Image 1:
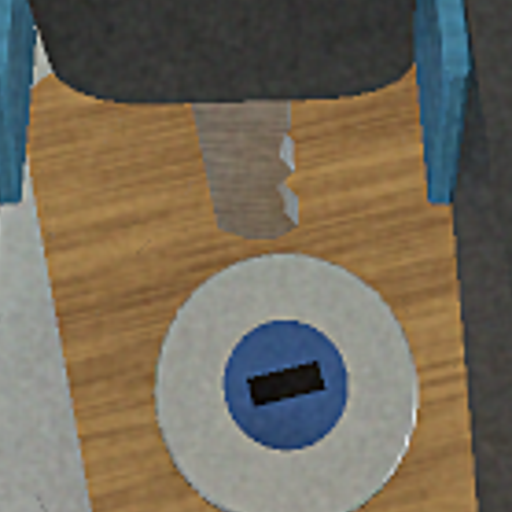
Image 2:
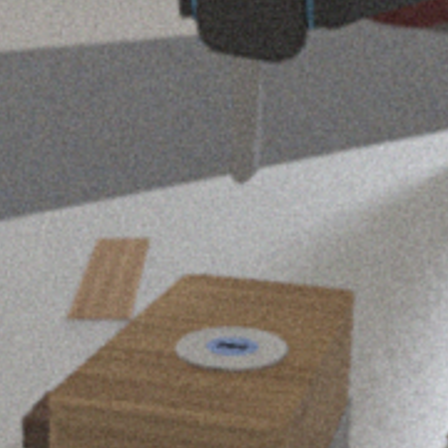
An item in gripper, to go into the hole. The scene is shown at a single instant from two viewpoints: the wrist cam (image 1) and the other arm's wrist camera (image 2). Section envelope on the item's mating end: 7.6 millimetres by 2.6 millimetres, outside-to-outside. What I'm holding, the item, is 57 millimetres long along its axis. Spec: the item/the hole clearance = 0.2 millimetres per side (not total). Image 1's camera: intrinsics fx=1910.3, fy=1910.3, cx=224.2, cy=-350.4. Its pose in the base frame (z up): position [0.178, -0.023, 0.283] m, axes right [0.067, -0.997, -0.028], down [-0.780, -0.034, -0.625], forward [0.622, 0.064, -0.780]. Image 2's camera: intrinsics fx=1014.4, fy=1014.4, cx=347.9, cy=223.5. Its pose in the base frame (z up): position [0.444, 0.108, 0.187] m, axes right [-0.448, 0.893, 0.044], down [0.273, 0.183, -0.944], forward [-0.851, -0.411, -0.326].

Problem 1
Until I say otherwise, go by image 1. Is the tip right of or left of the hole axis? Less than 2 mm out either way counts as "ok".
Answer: Left

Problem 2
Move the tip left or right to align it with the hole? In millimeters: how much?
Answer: Right, 2.9 mm

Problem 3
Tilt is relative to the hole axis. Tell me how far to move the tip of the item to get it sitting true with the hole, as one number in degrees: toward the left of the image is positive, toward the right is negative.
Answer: 4°

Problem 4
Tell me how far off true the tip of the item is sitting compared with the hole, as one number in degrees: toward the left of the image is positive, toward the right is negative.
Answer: -4°

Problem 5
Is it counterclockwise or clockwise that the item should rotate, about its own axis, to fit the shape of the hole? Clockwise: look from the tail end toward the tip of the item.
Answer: Counterclockwise

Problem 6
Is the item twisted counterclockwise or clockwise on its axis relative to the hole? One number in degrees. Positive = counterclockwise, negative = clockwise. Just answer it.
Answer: -13

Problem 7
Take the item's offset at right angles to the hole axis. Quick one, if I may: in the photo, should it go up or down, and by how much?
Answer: Down, 3.7 mm

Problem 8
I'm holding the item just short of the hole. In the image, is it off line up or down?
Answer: up

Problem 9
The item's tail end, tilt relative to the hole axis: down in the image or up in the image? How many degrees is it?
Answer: Up, 4°

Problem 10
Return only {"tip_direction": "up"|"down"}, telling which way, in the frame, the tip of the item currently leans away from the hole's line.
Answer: {"tip_direction": "down"}
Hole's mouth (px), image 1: (285, 384)
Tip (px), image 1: (262, 225)
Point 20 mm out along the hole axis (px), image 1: (289, 336)
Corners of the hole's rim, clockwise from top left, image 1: (246, 378), (318, 360), (325, 389), (253, 407)
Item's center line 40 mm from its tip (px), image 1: (228, 23)
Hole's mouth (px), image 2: (232, 346)
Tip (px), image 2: (241, 182)
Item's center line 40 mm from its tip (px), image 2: (251, 15)
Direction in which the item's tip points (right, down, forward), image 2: [-0.09, 0.94, 0.33]
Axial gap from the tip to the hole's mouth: 44.0 mm
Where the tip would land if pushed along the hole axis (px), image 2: (235, 352)
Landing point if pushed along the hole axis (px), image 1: (259, 349)
